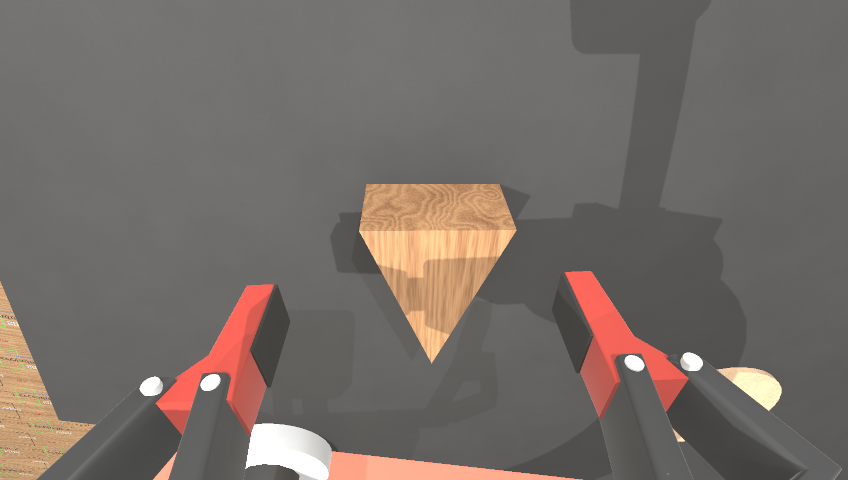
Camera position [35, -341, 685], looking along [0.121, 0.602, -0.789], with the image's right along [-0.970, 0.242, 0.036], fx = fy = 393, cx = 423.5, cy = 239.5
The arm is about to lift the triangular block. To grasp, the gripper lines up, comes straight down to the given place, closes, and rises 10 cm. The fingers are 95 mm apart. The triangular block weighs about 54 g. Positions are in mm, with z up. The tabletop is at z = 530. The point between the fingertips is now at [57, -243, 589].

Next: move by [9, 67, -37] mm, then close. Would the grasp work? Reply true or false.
true

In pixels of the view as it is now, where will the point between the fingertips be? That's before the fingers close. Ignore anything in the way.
[433, 334]

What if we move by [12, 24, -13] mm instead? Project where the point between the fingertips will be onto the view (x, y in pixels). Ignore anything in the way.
[406, 319]

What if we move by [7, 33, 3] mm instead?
[425, 362]

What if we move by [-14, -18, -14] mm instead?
[444, 224]

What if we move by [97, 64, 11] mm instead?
[250, 451]

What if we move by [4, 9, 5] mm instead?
[415, 326]

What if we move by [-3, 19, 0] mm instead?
[440, 330]

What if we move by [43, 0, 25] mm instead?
[288, 382]
